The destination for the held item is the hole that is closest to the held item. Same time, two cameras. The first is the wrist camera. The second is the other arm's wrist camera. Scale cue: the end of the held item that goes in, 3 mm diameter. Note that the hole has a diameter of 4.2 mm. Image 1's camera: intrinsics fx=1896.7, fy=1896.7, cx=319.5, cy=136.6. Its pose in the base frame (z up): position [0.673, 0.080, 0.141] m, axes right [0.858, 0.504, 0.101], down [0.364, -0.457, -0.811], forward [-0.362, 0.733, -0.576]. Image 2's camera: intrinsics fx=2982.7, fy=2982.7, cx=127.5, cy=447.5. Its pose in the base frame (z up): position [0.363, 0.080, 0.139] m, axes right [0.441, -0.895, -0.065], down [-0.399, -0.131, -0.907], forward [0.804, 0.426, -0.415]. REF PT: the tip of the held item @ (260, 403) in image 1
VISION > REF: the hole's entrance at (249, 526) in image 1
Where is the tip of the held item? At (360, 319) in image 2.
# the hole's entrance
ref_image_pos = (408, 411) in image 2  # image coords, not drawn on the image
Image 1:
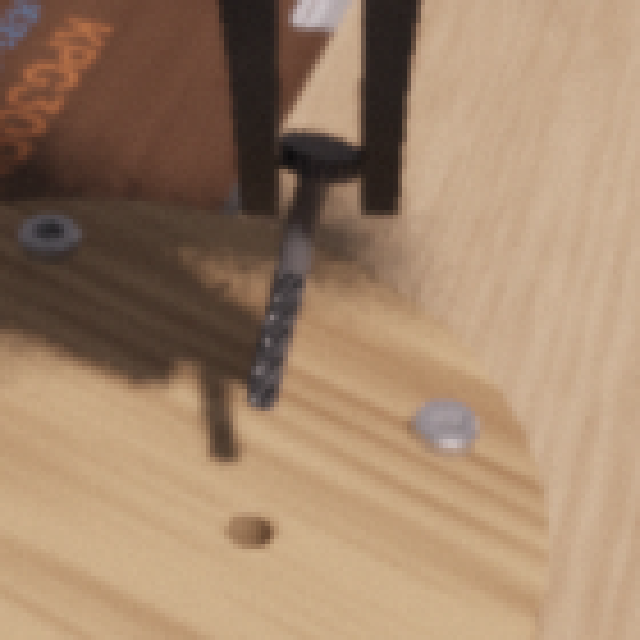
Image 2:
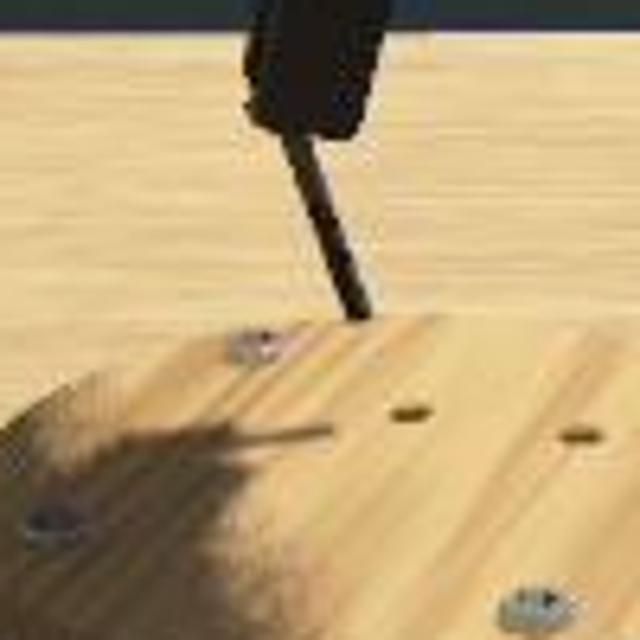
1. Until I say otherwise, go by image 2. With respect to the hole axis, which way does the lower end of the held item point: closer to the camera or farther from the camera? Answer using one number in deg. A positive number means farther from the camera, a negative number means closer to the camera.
-5
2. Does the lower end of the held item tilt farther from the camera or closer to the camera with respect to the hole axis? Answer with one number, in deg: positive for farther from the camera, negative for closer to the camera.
-5
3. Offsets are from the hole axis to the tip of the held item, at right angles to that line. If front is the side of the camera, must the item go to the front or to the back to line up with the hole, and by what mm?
To the back, 1 mm.
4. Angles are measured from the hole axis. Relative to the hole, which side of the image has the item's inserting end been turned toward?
Right
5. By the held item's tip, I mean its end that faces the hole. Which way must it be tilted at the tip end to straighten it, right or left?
left
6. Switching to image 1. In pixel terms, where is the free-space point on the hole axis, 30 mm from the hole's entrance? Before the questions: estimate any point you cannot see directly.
(279, 264)
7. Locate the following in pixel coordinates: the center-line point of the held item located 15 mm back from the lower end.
(297, 247)
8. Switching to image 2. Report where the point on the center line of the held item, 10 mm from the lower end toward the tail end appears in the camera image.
(327, 227)
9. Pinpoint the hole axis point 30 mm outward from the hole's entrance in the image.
(400, 129)
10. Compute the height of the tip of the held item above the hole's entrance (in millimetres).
11
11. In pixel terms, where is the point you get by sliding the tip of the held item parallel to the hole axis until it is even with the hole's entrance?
(364, 415)
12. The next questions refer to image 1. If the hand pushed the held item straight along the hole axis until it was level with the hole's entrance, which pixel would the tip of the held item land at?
(250, 489)
